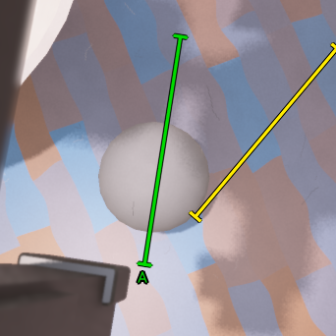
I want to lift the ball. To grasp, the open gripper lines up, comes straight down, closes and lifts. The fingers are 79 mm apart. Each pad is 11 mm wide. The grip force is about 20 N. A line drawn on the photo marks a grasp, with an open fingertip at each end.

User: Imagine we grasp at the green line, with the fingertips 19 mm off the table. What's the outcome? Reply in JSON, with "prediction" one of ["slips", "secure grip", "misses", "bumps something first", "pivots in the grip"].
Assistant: {"prediction": "secure grip"}
